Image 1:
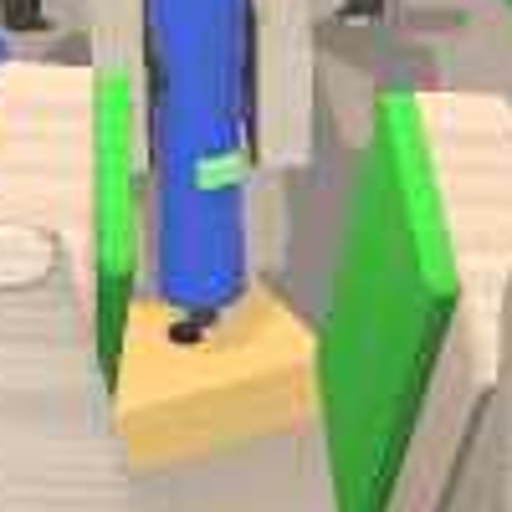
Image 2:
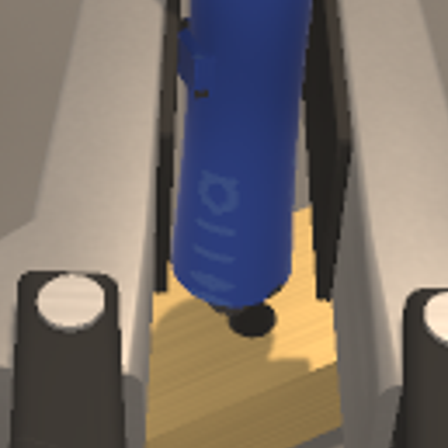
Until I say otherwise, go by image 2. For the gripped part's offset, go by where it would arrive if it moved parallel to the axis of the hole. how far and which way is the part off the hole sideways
2.7 mm left
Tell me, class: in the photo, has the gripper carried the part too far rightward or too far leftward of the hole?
It has carried it too far leftward.
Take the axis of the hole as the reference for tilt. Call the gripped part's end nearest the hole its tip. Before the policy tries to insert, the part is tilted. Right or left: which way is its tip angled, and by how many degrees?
Left, 5 degrees
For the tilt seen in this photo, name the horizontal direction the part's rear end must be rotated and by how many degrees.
Left, 5°
